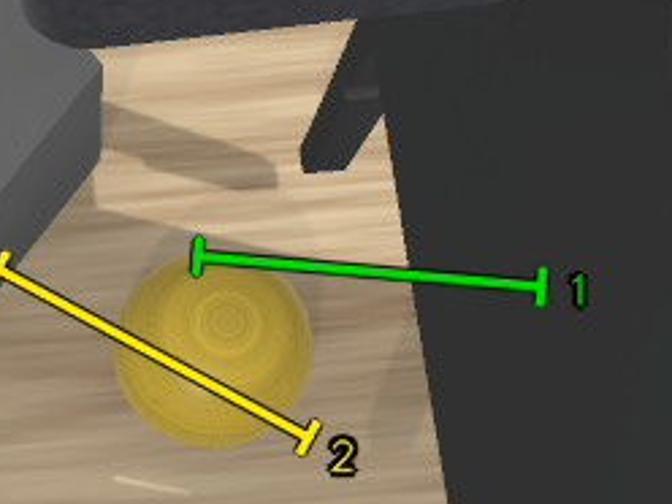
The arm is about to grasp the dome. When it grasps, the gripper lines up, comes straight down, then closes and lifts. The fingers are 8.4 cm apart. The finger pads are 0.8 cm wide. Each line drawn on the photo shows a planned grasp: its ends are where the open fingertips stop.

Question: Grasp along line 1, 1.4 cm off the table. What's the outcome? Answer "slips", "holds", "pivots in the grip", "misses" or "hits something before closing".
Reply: hits something before closing
